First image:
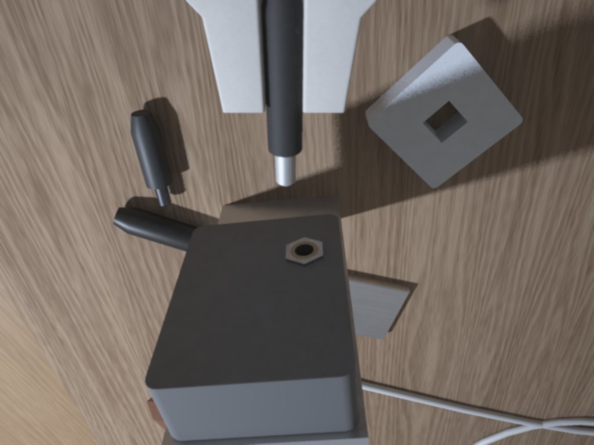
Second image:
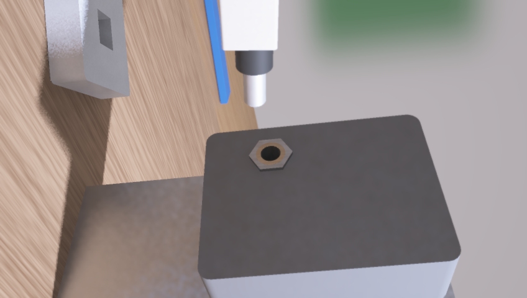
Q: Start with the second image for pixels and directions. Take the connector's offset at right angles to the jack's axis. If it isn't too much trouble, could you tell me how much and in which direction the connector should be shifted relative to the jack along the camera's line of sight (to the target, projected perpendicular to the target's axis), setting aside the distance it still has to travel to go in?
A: 2.4 mm away from the camera

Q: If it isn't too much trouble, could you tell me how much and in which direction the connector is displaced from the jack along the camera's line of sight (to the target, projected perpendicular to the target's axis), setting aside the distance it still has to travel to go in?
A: 2.4 mm toward the camera

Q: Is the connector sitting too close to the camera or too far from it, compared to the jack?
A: Too close

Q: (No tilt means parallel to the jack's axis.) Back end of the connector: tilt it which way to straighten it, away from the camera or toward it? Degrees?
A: Toward the camera, 6°

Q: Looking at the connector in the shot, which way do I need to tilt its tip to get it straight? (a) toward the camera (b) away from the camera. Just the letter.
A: b

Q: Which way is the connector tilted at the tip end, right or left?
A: Left

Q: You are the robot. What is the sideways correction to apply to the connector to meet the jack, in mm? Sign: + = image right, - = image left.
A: +1.9 mm
